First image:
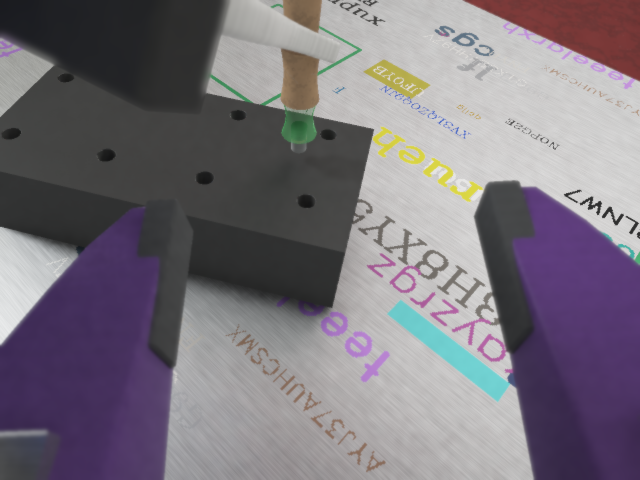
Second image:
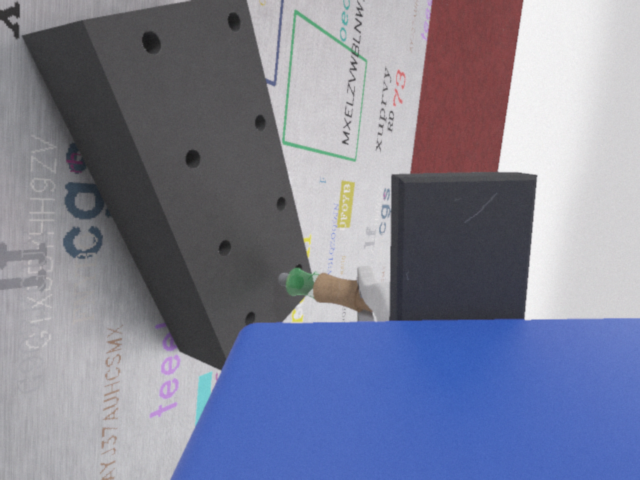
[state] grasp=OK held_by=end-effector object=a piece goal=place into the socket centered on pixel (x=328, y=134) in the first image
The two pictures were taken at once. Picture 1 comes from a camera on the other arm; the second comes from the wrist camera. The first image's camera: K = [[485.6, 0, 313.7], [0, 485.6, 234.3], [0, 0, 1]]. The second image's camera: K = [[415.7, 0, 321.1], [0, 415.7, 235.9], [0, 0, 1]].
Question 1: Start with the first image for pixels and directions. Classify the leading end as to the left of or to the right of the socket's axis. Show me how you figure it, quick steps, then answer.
Leading end at (298, 148), socket at (328, 134)
Gap along the axis ≈ 4.7 mm
Pushed straight in, it lands at (297, 157)
Its miss has a component of 27.7 px to the left
Scale that way ≈ 2.56 px/mm
Offset = 27.7 / 2.56 = 10.8 mm
=> left
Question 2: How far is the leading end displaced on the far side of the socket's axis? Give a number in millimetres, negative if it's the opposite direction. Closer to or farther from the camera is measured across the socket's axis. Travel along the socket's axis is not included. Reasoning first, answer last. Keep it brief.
The first image: leading end at (298, 148), socket at (328, 134)
The second image: leading end at (282, 279), socket at (298, 270)
Let g be the gap along the axis, d the offset away from the first image's camera, and s the offset to the right in the first image
s ≈ -10.8 mm
In the first image it looks -6.5 mm out along the axis: 0.77 g + 0.64 d + 0.02 s = -6.5
In the second image it looks 5.6 mm across the axis (down is positive): -0.79 d + 0.62 s = 5.6
Solving: g = 4.8 mm, d = -15.6 mm
=> -15.6
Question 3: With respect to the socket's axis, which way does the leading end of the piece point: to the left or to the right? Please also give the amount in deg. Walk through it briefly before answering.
Leading end at (298, 148)
50 mm back along its center line: (301, 17)
If it were straight, that would be at (308, 18)
The difference has a component of 7.0 px to the left
At about 3.43 px/mm, that's 7.0 / 3.43 = 2.0 mm
Its tail end leans asin(2.0 / 50) = 2° that way, so its leading end points to the right
=> 2° right
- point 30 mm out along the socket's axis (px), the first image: (337, 67)
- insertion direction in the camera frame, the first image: [-0.08, 0.62, 0.78]
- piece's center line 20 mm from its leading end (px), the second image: (317, 286)
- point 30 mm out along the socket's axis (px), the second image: (350, 282)
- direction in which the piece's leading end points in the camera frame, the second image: [-0.82, -0.11, 0.55]
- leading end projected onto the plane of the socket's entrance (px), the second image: (274, 277)
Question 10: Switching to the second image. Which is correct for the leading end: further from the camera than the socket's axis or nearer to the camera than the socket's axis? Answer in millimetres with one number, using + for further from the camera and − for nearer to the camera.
-18.0
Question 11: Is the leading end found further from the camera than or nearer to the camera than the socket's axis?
nearer
